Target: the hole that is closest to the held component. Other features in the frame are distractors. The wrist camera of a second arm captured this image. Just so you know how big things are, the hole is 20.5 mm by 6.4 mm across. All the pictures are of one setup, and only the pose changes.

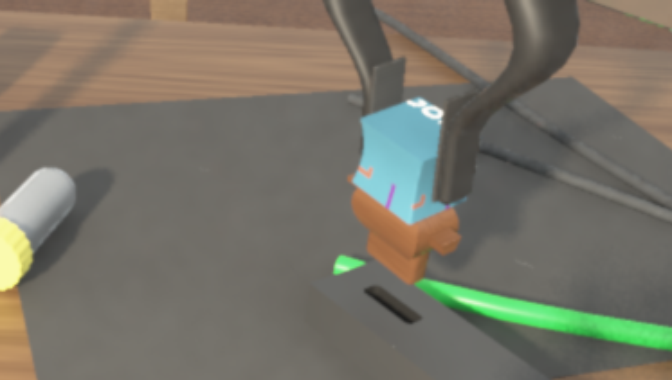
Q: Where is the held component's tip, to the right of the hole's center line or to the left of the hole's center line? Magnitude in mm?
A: 1.6 mm left
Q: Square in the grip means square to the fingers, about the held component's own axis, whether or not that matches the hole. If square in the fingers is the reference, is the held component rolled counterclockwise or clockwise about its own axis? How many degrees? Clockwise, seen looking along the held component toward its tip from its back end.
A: 0°
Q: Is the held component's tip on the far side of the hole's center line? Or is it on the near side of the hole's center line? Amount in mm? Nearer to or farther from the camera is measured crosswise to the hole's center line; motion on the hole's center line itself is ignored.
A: 3.1 mm to the far side
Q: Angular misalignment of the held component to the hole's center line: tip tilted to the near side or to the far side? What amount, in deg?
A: 6° to the far side
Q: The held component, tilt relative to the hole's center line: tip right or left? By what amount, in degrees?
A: 0°

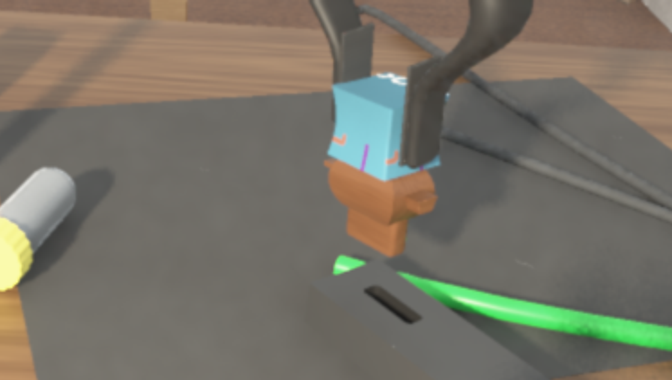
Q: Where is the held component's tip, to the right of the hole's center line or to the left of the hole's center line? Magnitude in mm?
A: 8.2 mm left
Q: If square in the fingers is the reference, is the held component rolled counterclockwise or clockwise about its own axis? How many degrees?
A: 0°
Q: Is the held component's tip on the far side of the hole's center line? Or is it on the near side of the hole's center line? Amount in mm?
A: 6.9 mm to the far side
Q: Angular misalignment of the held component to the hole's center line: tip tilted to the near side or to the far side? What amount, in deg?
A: 4° to the near side
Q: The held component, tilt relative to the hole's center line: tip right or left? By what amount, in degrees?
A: 4° right

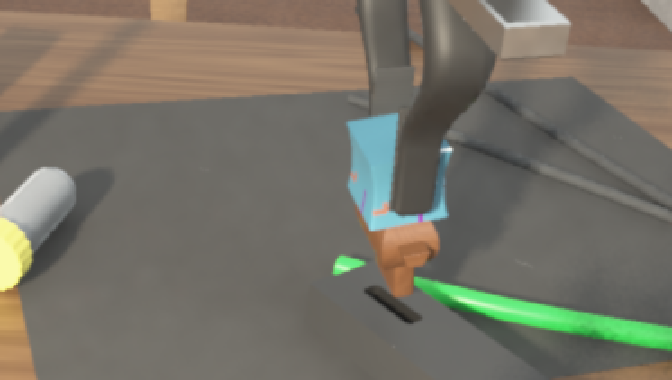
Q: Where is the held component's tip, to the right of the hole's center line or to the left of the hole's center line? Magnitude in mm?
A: 1.1 mm left
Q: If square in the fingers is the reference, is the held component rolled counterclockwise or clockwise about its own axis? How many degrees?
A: 3° counterclockwise
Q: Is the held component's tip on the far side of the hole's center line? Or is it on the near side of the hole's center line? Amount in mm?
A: 1.4 mm to the near side
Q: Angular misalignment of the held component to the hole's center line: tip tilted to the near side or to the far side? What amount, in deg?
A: 5° to the far side
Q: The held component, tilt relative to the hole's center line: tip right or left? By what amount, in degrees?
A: 8° right

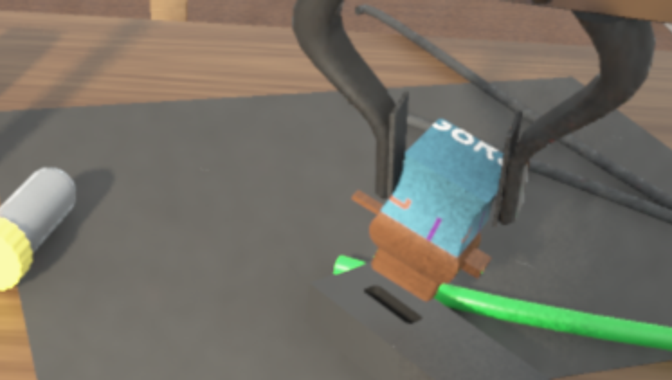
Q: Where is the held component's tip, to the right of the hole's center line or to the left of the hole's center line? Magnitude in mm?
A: 1.6 mm right
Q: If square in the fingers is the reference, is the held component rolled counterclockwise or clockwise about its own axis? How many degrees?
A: 8° clockwise
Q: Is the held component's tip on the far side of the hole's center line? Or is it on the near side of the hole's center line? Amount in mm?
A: 2.1 mm to the near side
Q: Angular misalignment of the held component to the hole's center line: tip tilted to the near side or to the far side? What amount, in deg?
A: 11° to the far side
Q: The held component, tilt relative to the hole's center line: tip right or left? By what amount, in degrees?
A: 11° left

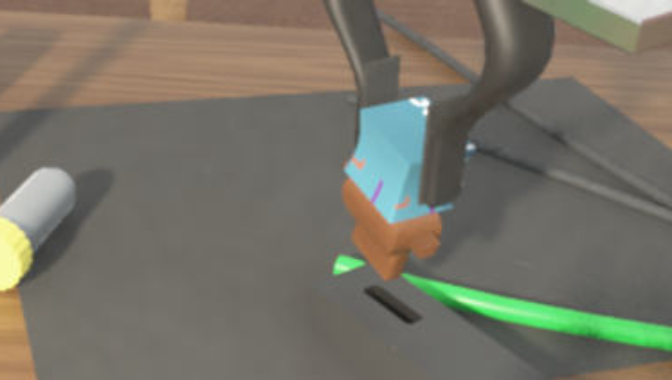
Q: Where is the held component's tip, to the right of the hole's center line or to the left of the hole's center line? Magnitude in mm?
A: 7.2 mm left
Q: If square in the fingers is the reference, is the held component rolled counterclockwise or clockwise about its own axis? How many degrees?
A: 0°
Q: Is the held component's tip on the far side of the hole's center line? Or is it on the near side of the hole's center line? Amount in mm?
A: 4.6 mm to the far side
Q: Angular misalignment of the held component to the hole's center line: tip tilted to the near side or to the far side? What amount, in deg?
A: 9° to the far side
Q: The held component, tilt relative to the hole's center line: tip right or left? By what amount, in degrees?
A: 6° left
